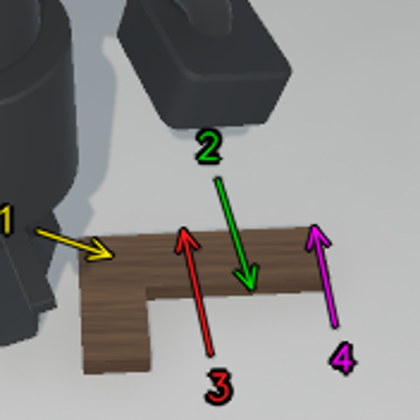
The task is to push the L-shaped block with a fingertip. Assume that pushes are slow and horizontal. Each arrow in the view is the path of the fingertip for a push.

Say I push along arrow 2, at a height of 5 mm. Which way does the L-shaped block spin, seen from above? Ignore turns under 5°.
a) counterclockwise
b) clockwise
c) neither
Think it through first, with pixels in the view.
The push goes from (217, 179) to (251, 287).
In the view, it goes mostly down.
The center of mass is at (180, 280).
The push's line passes right of the center of mass.
Pushing down, right of the center of mass, turns it clockwise.
Answer: b
